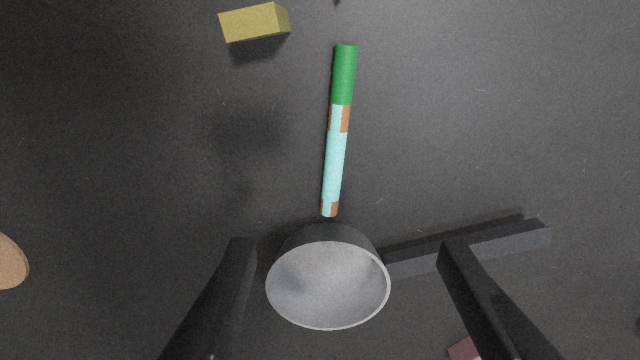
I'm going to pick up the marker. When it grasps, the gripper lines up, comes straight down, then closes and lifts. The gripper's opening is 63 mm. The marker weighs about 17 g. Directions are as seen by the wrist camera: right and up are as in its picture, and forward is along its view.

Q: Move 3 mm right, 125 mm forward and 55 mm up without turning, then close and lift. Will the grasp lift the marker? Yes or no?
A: No

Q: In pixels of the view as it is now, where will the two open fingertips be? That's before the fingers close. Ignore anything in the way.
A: [295, 141] and [375, 142]

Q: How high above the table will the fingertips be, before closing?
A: 15 mm

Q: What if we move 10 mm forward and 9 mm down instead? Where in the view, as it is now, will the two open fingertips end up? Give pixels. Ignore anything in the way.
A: [262, 266] and [427, 268]

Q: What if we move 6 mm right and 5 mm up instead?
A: [274, 235] and [456, 237]
